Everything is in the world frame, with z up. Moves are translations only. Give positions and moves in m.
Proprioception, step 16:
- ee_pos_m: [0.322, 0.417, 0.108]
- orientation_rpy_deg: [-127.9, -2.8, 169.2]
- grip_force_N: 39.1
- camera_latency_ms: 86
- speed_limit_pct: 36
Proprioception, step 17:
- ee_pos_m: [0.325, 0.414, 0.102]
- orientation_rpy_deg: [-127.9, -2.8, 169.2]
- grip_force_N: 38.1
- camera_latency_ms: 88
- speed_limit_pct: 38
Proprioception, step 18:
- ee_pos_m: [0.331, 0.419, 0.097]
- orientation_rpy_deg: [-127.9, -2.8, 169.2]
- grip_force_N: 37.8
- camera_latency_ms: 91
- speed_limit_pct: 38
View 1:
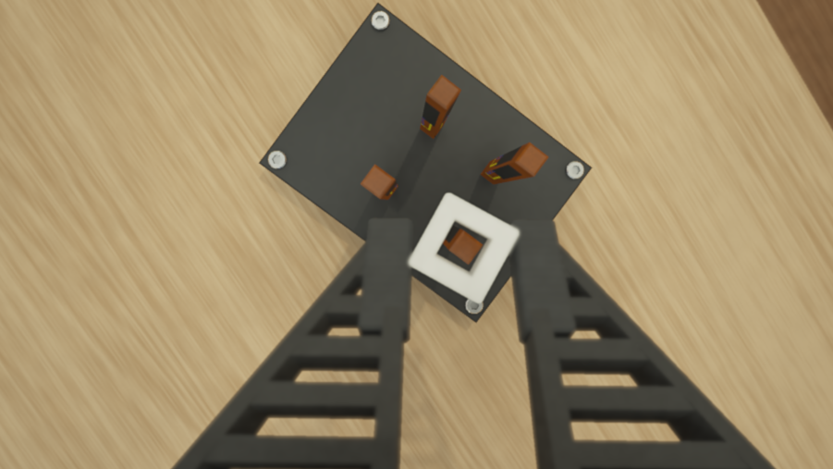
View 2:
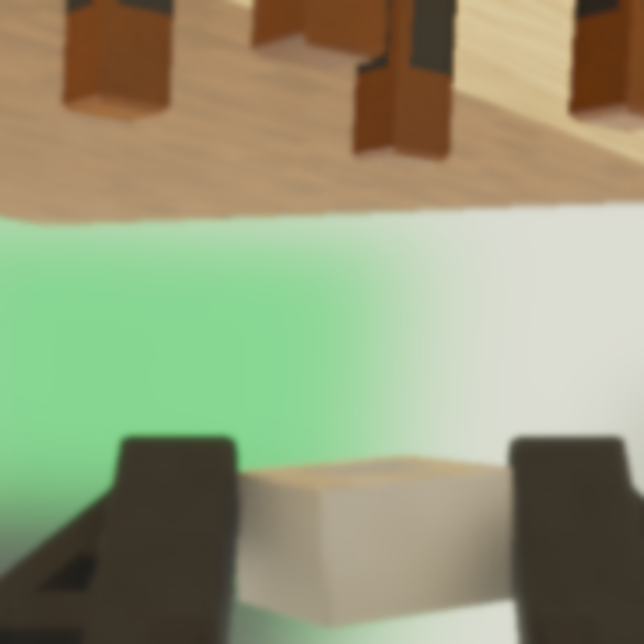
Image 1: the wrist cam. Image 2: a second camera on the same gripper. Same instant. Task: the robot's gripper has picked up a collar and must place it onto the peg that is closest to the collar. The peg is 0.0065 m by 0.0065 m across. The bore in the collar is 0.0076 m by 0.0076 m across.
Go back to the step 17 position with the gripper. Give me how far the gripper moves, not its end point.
[-0.006, -0.005, 0.005]

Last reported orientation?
[-127.9, -2.8, 169.2]
